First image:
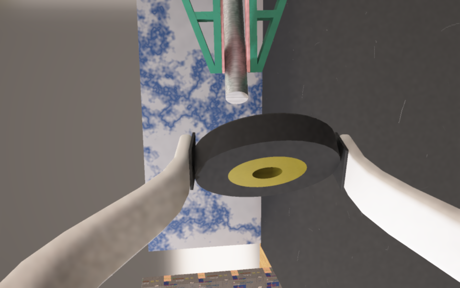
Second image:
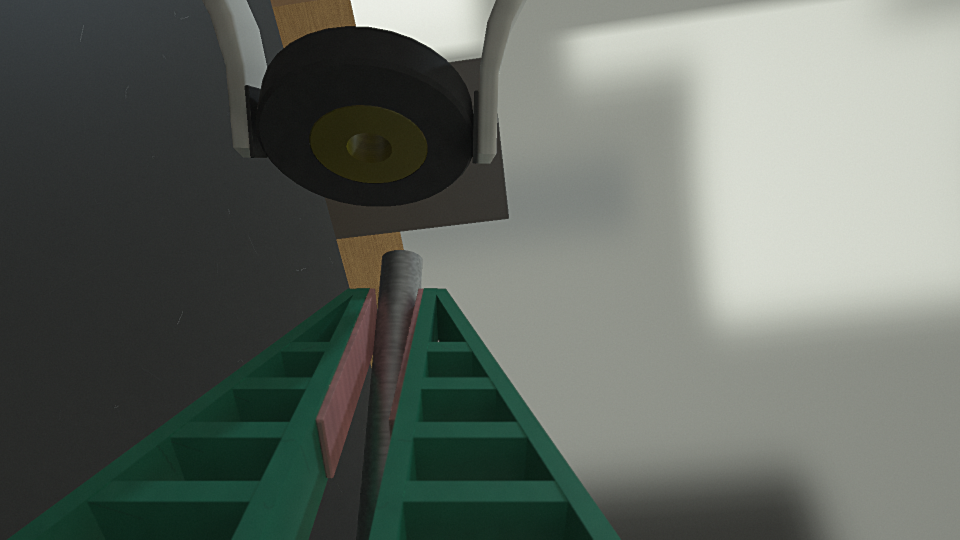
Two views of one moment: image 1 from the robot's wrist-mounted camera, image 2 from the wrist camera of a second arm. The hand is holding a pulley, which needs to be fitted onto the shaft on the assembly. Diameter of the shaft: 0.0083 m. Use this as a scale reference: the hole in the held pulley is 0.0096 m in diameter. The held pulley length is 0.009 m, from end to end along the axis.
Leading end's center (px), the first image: [263, 147]
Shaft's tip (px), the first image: [236, 97]
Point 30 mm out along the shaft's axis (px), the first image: [240, 174]
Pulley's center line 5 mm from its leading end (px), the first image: [265, 161]
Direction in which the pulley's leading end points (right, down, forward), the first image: [-0.09, -0.90, 0.44]
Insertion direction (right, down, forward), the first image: [-0.03, -0.89, 0.45]
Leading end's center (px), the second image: [369, 148]
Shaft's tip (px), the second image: [402, 259]
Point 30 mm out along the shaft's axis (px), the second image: [410, 144]
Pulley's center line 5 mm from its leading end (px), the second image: [370, 130]
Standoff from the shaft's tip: 23.5 mm
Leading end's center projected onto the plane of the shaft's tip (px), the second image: [358, 244]
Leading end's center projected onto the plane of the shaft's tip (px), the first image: [259, 87]

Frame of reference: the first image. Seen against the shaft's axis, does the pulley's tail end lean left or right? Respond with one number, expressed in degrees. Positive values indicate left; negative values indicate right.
-3

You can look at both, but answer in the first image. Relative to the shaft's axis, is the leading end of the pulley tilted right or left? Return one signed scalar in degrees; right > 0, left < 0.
-3

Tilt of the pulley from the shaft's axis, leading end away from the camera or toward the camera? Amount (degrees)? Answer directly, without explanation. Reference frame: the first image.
Toward, 1 deg

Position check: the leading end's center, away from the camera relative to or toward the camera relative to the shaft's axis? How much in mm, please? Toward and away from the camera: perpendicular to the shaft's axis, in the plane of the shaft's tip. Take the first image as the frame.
Toward, 5.8 mm

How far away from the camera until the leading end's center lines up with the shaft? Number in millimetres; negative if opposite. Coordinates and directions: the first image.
5.8

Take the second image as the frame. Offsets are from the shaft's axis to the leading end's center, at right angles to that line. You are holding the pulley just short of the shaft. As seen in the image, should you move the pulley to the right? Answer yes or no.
Yes
